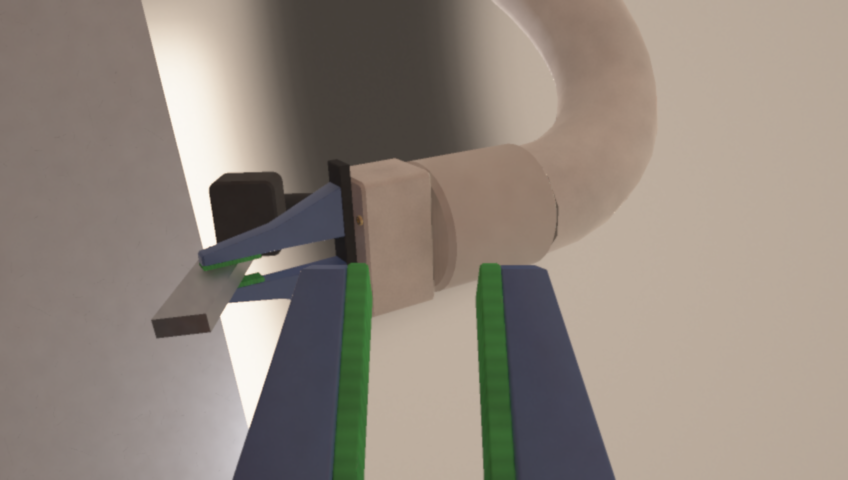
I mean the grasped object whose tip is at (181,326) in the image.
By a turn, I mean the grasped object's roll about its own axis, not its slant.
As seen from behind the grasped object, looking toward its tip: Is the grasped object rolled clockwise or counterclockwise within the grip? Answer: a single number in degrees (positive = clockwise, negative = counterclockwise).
5
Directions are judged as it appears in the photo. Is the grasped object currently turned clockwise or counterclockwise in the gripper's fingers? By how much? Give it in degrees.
5 degrees counterclockwise
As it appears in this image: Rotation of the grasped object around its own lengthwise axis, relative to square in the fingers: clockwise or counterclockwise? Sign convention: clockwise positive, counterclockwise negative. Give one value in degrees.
-5
